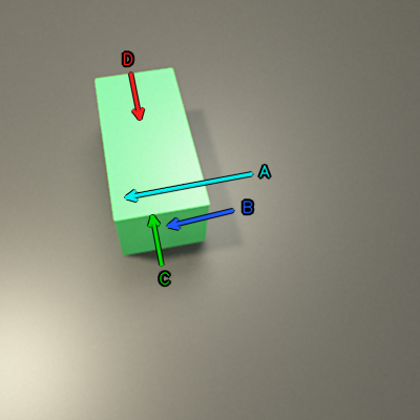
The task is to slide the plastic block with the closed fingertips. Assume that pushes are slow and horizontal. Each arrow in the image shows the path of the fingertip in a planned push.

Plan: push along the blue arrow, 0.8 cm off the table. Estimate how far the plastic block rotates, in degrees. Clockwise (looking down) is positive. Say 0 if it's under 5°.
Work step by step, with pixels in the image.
The push goes from (232, 210) to (169, 225).
In the image, it goes mostly left.
The center of mass is at (148, 157). Projected to the push's height, it's at (149, 171).
The push's line passes below the center of mass.
Pushing left, below the center of mass, turns it clockwise.
Answer: 29
